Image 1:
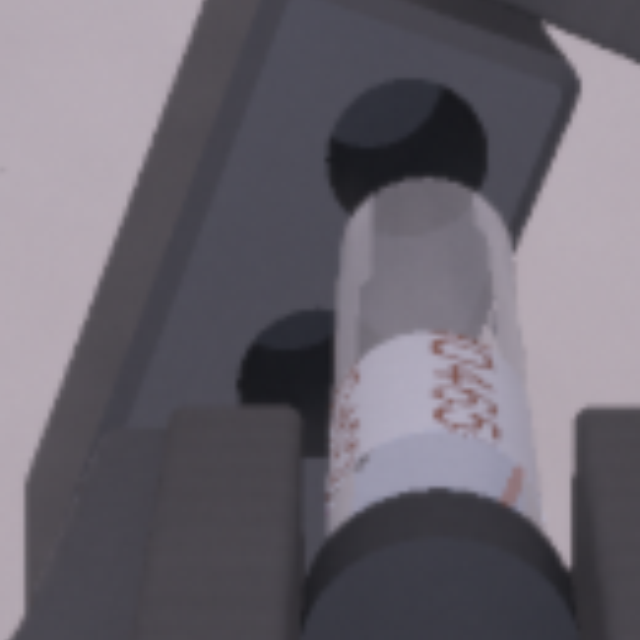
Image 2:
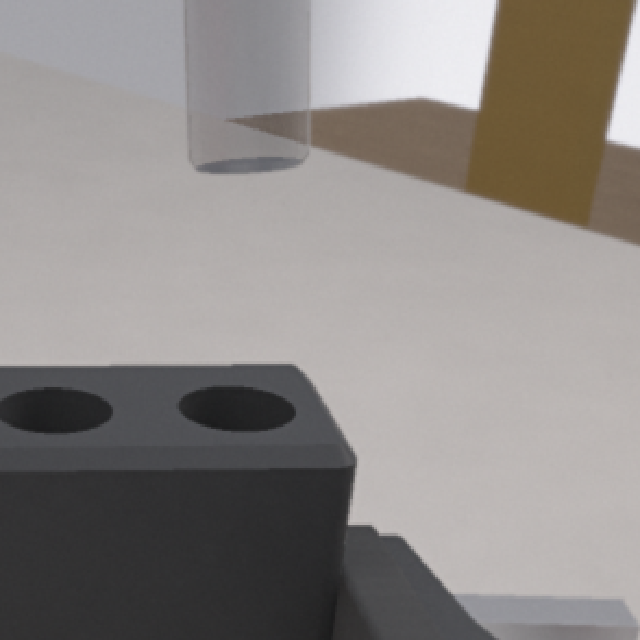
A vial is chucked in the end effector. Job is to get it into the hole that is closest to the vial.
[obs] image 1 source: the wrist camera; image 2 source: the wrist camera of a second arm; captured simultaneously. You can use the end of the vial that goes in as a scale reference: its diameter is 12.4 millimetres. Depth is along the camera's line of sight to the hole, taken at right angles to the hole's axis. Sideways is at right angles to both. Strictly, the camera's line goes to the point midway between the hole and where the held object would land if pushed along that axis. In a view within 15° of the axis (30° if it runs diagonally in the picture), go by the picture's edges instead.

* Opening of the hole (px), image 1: (407, 158)

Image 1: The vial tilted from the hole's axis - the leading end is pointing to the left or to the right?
Right

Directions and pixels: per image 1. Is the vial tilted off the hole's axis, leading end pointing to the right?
Yes
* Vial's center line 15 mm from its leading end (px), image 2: (247, 7)

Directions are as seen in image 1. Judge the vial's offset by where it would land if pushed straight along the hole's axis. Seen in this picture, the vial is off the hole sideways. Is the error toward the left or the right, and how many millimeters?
Toward the left, 1.7 mm
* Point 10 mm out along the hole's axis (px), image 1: (423, 193)

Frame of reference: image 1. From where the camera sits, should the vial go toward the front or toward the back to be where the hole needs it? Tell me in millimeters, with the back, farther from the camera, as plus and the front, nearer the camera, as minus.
+0.9 mm

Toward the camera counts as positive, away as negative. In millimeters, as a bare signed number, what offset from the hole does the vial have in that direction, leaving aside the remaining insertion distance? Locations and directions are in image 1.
0.9
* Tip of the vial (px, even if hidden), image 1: (425, 255)
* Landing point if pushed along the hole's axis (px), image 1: (383, 157)
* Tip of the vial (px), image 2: (249, 165)
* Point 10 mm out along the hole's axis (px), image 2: (244, 322)
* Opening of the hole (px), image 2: (236, 408)
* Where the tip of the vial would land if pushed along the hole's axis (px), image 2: (228, 401)
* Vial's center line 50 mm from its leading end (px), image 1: (436, 563)

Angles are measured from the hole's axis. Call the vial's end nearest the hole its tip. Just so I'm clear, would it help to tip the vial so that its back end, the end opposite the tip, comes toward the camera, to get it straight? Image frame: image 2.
Yes

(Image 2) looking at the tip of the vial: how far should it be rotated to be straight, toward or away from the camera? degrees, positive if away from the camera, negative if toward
+4°
